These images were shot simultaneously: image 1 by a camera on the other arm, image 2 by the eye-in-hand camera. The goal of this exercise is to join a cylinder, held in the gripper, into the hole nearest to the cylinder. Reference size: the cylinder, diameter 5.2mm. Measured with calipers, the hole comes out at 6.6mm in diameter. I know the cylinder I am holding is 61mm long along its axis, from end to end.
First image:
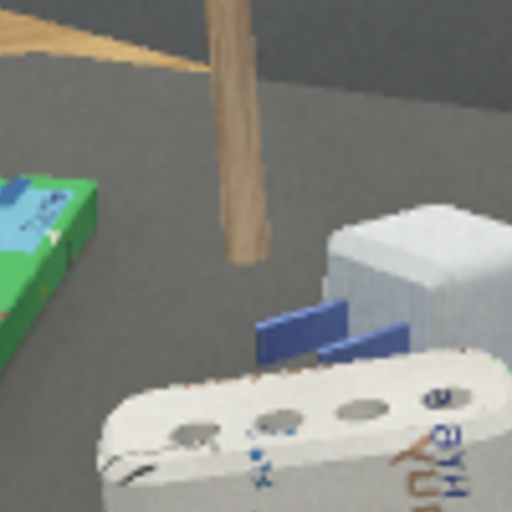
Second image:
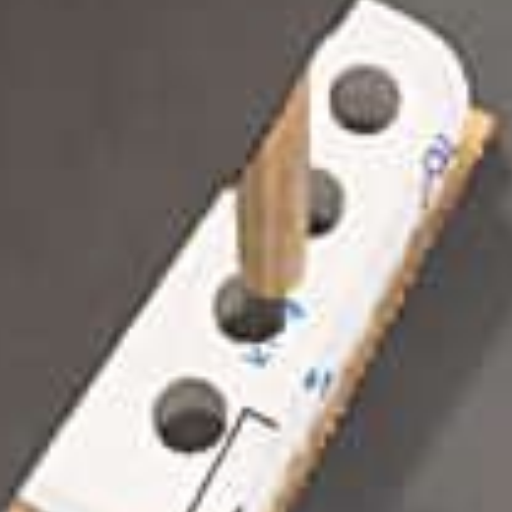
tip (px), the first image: [248, 257]
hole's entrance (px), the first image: [277, 421]
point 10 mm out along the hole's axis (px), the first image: [264, 343]
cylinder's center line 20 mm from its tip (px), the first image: [234, 91]
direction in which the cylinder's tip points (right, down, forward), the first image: [0.09, 0.99, 0.07]
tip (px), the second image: [271, 265]
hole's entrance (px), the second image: [250, 307]
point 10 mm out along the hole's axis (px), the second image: [250, 283]
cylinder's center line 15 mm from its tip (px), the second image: [270, 198]
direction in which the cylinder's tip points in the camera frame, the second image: [-0.03, 0.41, 0.91]
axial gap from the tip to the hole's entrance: 22 mm
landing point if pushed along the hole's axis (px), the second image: [268, 318]
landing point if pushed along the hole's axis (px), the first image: [277, 427]
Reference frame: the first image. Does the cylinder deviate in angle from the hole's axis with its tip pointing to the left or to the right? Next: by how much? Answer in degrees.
5° left
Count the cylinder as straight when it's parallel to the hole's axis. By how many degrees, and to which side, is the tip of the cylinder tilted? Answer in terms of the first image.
5° to the left
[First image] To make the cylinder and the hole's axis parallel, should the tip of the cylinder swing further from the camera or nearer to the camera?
further
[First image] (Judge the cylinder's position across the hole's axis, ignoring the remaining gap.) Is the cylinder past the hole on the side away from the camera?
No
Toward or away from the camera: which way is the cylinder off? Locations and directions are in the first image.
Toward the camera
